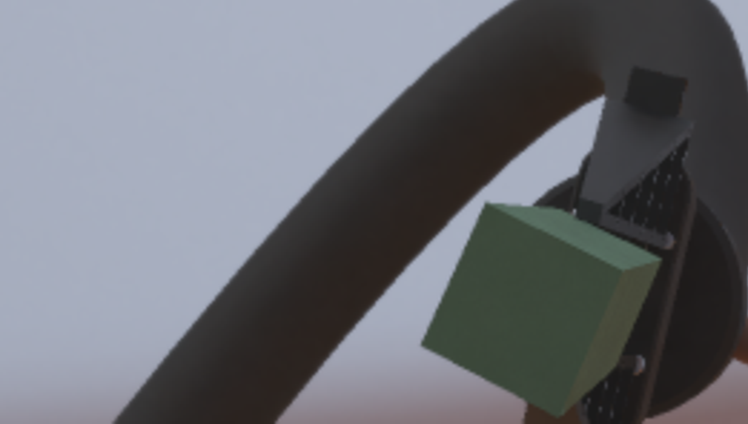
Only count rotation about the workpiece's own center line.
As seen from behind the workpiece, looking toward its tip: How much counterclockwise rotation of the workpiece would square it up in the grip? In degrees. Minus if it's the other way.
-10.2
